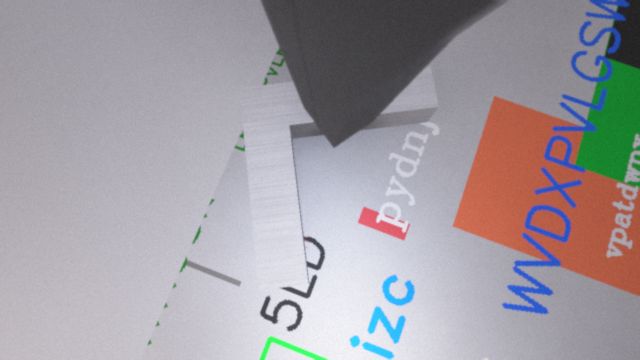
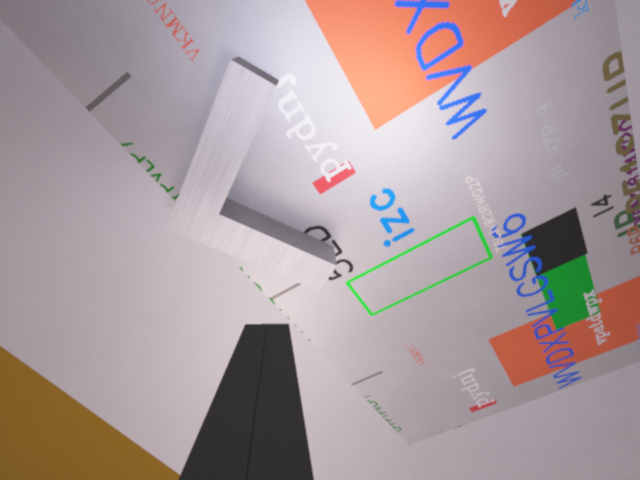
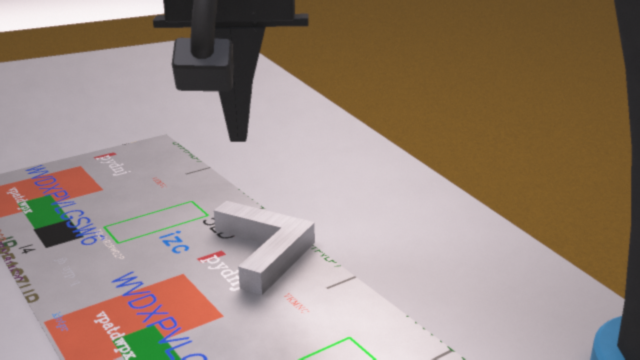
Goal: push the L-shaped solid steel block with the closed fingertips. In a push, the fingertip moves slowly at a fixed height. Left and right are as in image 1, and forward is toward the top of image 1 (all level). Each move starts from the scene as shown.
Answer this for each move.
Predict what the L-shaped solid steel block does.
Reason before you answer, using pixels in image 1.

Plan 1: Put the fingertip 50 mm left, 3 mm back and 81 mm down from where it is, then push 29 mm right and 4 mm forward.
Center of mass: (311, 149)
Path: (211, 191) to (282, 182)
Looking along the push, its line passes 14 mm right of the center of mass.
Pushing on the right turns it counterclockwise.
Answer: It slides, and turns counterclockwise by about 15° (seen from above).

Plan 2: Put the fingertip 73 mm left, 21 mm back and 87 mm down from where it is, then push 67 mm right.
Center of mass: (311, 149)
Path: (157, 234) to (316, 235)
Looking along the push, its line passes 37 mm right of the center of mass.
Pushing on the right turns it counterclockwise.
Answer: It slides, and turns counterclockwise by about 30° (seen from above).

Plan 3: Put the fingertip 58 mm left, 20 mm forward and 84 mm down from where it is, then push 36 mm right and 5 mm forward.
Center of mass: (311, 149)
Path: (197, 141) to (281, 130)
Looking along the push, its line passes 10 mm left of the center of mass.
Pushing on the left turns it clockwise.
Answer: It slides, and turns clockwise by about 10° (seen from above).

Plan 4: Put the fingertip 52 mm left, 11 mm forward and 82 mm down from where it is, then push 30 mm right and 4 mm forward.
Center of mass: (311, 149)
Path: (208, 159) to (279, 150)
The line of the push goes through the center of mass.
That leaves almost no lever to turn it.
Answer: It slides along with almost no turn.

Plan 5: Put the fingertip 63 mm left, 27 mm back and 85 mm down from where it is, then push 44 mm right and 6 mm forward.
Center of mass: (311, 149)
Path: (178, 249) to (284, 236)
Looking along the push, its line passes 36 mm right of the center of mass.
Pushing on the right turns it counterclockwise.
Answer: It slides, and turns counterclockwise by about 15° (seen from above).
